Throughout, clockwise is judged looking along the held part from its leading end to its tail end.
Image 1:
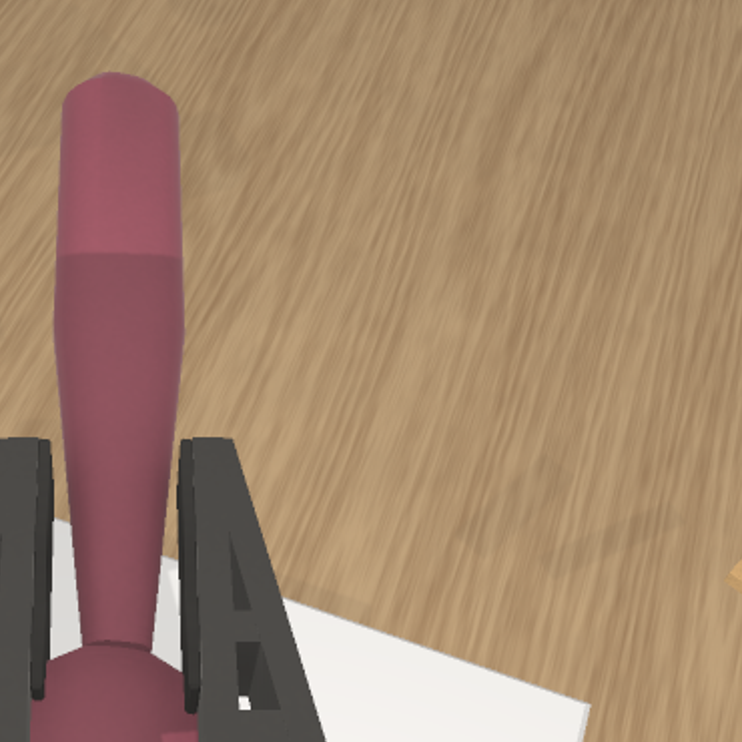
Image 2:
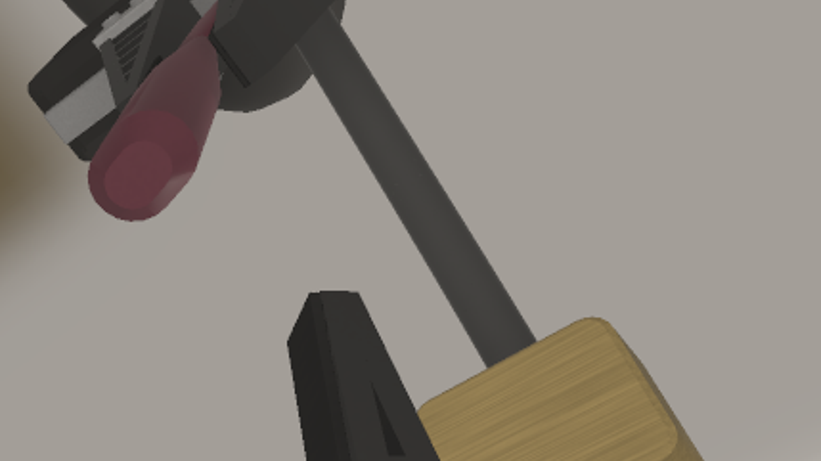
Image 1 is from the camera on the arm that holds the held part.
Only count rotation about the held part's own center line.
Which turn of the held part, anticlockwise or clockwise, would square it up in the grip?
Clockwise
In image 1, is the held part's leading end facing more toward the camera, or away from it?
Away
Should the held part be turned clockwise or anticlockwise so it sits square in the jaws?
Clockwise
